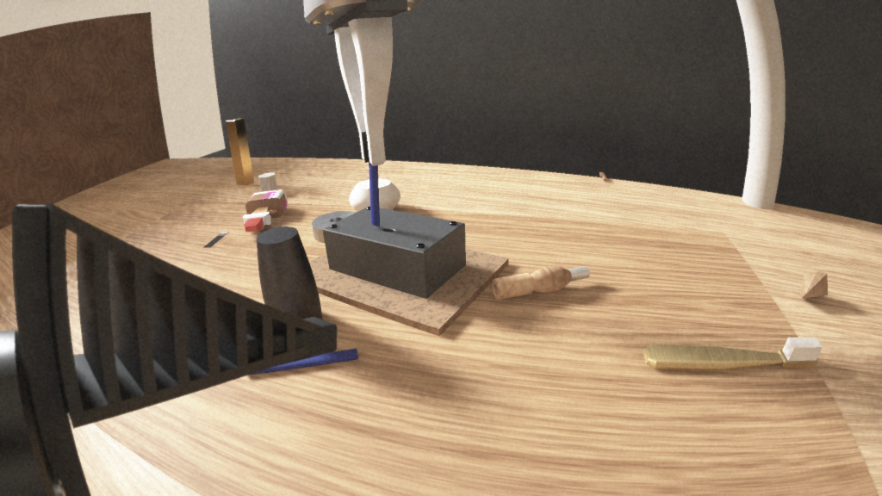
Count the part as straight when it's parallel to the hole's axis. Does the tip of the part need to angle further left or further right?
Further right
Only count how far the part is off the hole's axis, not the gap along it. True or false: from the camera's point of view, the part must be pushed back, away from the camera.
False
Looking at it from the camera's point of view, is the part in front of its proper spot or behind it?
behind
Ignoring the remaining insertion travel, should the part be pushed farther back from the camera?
No.
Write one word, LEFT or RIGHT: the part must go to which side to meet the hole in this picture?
RIGHT
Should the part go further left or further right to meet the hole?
right
